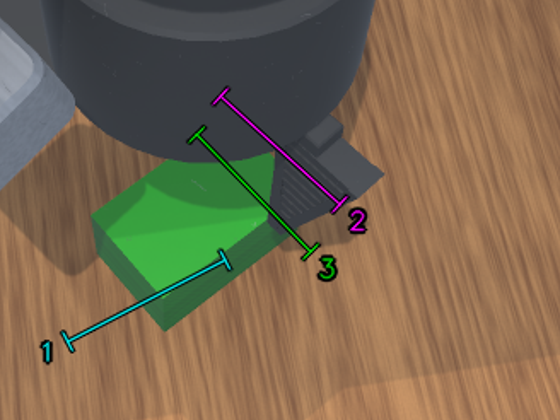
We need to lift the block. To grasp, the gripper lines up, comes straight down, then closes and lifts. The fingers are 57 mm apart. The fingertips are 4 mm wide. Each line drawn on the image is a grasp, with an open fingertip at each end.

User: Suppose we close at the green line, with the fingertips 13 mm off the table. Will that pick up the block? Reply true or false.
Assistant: true
